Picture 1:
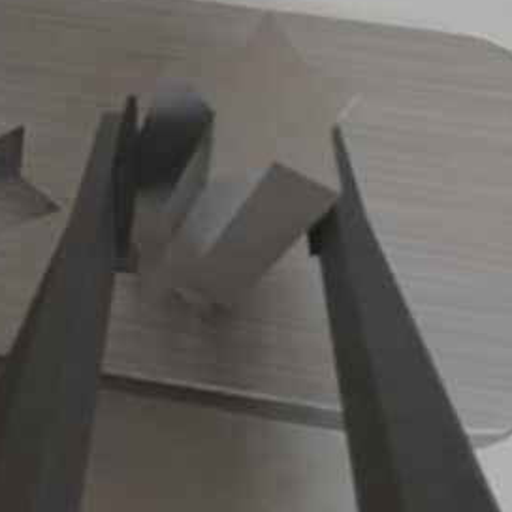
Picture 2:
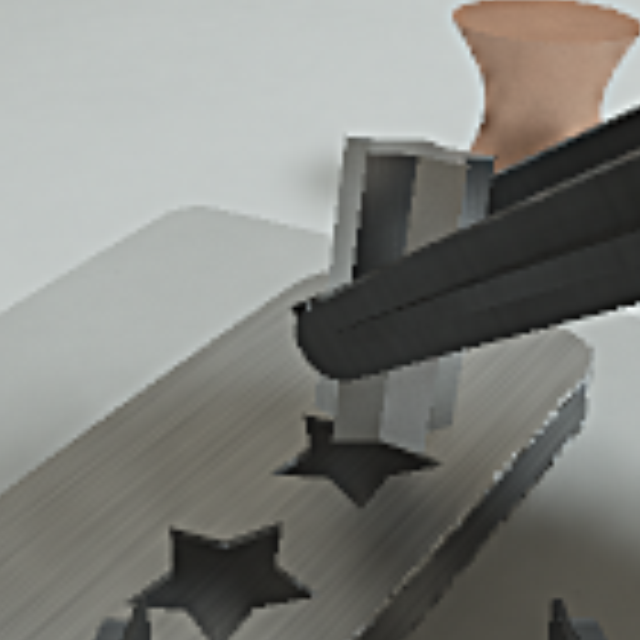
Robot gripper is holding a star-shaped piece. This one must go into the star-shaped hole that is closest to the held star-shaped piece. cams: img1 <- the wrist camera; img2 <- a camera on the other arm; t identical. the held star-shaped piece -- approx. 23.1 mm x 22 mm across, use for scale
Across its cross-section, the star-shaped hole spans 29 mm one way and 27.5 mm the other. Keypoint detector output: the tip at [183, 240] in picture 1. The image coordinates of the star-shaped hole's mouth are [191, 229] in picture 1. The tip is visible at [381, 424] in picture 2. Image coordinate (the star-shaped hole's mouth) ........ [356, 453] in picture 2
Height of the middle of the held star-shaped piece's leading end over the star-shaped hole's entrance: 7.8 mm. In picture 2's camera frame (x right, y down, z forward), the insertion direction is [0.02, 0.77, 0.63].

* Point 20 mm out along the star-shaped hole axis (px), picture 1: [187, 174]
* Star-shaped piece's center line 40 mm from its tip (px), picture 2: [414, 183]
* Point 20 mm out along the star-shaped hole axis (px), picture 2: [353, 352]
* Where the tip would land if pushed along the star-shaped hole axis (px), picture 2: [382, 462]
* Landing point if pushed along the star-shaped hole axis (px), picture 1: [185, 259]
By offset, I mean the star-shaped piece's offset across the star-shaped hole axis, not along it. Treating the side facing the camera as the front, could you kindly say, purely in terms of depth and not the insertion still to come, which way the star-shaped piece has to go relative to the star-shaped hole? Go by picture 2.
Toward the back
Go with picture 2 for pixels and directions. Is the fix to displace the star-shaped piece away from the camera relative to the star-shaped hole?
Yes
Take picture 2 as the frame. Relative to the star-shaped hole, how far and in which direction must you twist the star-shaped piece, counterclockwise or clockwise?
Twist it 27.9° clockwise.
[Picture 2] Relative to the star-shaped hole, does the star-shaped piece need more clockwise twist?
Yes.
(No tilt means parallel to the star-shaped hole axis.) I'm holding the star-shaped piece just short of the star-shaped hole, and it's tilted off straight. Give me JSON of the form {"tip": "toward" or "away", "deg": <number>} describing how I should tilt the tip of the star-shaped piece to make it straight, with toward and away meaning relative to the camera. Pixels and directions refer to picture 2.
{"tip": "away", "deg": 12.0}
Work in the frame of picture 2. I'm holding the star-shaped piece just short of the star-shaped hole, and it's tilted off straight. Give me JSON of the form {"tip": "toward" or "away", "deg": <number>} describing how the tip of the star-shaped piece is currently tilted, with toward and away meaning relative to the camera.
{"tip": "toward", "deg": 12.0}
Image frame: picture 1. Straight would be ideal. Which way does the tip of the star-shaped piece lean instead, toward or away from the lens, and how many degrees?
Away from the lens, 4.0°
